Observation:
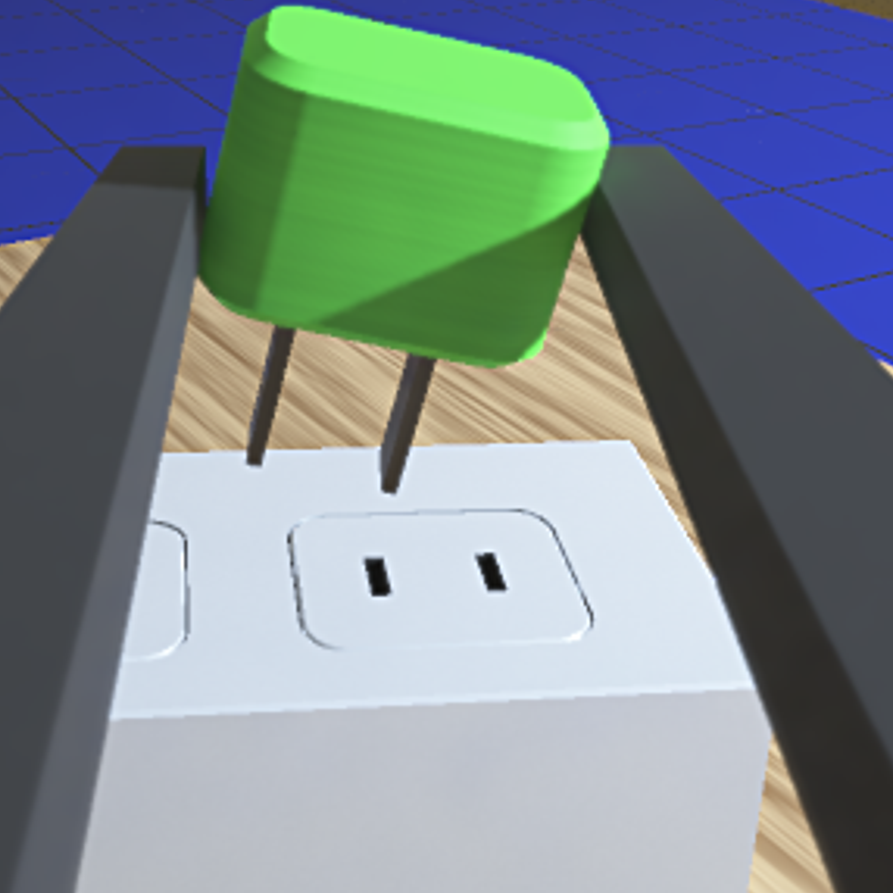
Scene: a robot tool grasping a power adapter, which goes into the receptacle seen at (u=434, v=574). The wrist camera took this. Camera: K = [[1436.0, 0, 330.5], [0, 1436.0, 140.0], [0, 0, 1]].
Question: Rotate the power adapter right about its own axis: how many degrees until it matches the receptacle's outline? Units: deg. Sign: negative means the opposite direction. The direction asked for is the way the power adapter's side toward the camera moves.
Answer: 6.1
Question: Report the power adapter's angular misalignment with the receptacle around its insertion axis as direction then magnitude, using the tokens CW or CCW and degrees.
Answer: CW 6.1
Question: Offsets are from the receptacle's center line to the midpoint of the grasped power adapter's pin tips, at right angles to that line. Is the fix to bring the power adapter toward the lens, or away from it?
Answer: Away from the lens, 19 mm.
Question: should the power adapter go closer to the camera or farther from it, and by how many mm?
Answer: farther from the camera, 19 mm
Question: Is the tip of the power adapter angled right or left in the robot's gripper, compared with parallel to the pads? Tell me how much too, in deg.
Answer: Left, 13.1°
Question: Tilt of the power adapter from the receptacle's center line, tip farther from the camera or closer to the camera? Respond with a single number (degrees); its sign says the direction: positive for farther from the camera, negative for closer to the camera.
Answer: 3.2
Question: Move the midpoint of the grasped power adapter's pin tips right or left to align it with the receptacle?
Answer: Right
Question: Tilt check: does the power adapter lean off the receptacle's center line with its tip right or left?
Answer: Left
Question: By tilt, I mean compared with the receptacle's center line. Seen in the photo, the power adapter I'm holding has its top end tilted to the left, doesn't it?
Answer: No
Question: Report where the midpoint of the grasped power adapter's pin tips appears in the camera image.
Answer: [320, 462]
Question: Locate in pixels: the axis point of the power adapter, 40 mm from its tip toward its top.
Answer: [428, 67]
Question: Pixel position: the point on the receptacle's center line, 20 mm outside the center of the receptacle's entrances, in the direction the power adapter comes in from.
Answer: [444, 412]
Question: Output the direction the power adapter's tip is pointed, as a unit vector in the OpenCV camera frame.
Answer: [-0.23, 0.90, 0.36]
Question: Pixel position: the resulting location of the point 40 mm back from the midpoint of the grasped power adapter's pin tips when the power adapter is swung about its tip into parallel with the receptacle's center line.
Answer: [334, 46]
